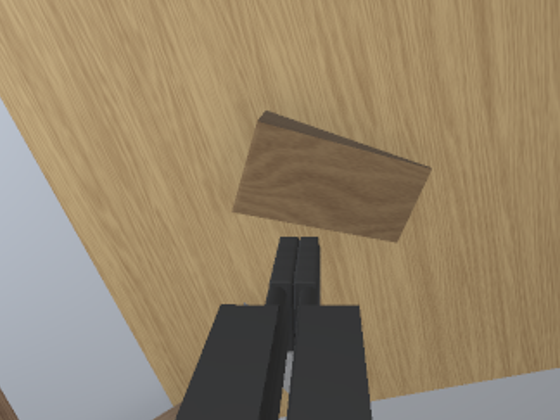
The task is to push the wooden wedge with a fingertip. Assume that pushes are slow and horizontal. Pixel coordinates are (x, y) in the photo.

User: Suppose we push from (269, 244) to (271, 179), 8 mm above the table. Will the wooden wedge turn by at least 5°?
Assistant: Yes.

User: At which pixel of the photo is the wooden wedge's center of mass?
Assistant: (312, 178)

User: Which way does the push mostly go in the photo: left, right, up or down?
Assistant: up
